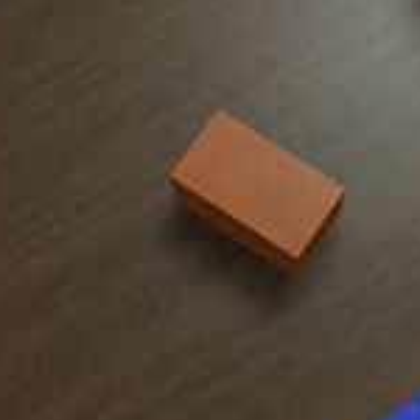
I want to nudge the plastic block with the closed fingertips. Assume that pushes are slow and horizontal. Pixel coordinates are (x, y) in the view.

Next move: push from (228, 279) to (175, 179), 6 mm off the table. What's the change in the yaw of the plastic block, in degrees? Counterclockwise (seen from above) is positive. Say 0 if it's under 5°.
-16
